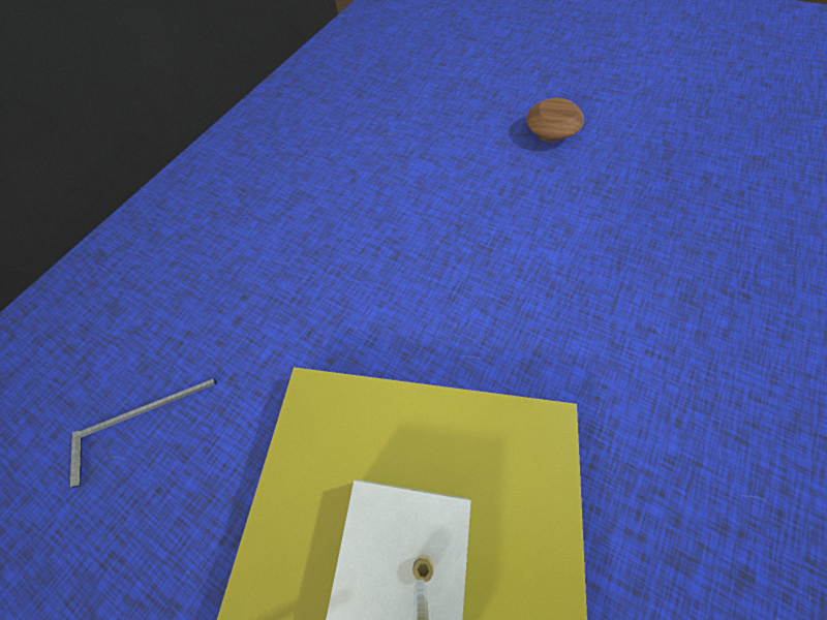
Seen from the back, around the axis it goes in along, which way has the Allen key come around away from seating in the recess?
Counterclockwise
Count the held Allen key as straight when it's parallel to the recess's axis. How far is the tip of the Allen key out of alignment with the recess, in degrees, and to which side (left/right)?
3 degrees, left
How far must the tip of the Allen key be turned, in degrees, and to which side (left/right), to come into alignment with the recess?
3 degrees, right
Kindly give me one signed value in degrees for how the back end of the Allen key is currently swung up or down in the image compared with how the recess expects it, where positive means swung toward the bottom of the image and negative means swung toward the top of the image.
+8°
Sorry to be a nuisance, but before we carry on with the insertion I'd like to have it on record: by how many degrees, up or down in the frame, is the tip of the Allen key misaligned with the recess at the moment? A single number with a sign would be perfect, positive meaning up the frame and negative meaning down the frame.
+8°
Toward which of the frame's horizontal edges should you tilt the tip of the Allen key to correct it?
Toward the bottom edge
